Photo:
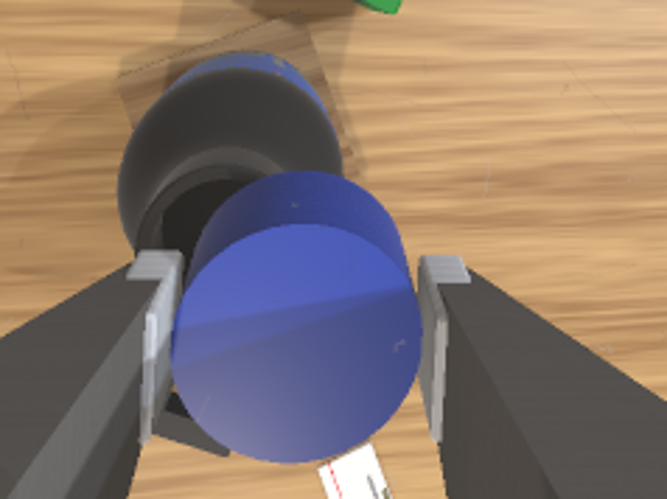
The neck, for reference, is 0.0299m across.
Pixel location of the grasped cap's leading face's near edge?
[303, 169]

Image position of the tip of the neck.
[220, 249]

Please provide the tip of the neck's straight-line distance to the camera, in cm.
14.6 cm

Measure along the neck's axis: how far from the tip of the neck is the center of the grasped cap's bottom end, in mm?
13 mm

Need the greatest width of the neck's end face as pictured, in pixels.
169 px

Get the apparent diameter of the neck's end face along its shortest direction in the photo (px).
157 px

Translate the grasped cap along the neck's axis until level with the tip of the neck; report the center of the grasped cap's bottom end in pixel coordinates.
[297, 245]

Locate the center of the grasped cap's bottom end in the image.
[300, 272]

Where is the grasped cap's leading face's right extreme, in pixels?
[405, 272]

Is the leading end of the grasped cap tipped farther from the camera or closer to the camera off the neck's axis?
closer

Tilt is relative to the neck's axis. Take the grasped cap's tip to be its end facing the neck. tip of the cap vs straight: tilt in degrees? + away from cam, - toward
-8.9°
